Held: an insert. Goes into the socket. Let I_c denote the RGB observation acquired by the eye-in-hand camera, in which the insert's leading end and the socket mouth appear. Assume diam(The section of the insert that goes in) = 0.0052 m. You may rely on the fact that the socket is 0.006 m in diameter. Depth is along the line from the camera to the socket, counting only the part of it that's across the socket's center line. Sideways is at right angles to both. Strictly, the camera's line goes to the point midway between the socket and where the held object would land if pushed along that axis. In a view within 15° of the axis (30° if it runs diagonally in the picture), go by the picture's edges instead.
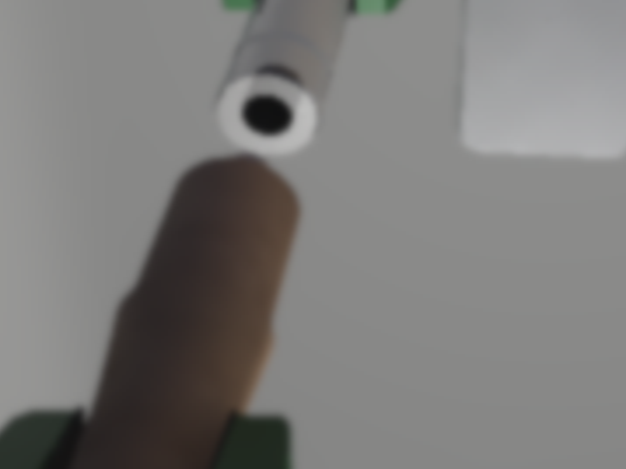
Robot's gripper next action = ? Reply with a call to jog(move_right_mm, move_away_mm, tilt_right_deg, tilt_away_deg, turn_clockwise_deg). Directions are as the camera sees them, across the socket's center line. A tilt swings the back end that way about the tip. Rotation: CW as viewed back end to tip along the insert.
jog(0.0, 0.0, 0, 0, 0)
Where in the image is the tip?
(248, 170)
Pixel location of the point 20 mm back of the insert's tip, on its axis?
(201, 311)
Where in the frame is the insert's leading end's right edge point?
(272, 177)
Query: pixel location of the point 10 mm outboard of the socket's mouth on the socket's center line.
(247, 173)
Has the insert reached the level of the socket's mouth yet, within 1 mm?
no
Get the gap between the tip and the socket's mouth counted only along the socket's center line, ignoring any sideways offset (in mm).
10
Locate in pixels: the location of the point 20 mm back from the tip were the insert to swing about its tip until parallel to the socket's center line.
(201, 311)
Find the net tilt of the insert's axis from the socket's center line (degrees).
0
